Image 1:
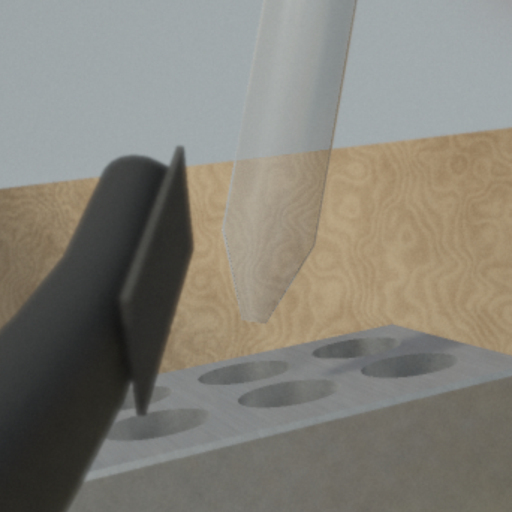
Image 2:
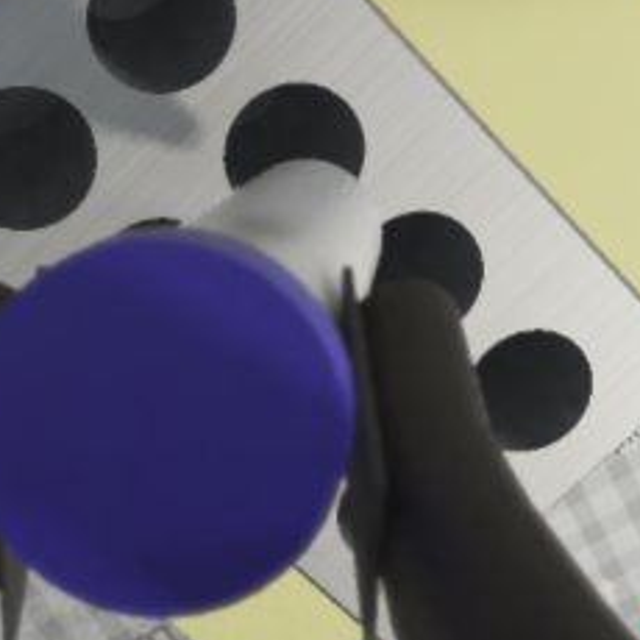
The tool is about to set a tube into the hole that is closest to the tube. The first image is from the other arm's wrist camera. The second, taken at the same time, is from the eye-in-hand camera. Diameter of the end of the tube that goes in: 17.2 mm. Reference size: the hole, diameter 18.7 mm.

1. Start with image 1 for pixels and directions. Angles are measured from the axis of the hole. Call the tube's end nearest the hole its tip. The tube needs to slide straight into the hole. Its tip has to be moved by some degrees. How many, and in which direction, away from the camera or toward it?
10.6 degrees, away from the camera.
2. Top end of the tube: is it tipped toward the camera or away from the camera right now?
away
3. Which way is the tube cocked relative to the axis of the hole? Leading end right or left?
Left
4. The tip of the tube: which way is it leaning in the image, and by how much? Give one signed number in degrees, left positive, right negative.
17.6°
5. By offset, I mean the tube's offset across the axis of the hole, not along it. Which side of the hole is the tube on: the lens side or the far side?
the far side
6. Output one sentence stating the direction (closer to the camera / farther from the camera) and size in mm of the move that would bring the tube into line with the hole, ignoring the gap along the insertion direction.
Move it 2 mm closer to the camera.
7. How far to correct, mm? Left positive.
-5 mm
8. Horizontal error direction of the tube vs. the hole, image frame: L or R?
L
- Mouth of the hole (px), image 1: [289, 393]
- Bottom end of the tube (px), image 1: [253, 322]
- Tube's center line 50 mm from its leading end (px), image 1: [300, 55]
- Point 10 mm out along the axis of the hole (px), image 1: [282, 338]
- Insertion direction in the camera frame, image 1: [0.12, 0.99, 0.09]
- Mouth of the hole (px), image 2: [294, 153]
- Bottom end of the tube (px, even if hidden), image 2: [315, 222]
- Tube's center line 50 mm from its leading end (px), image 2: [276, 273]
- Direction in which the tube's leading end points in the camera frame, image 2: [0.13, -0.18, 0.98]
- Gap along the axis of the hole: 13 mm
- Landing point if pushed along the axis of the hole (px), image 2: [293, 193]
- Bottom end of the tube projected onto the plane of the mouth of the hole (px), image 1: [263, 394]
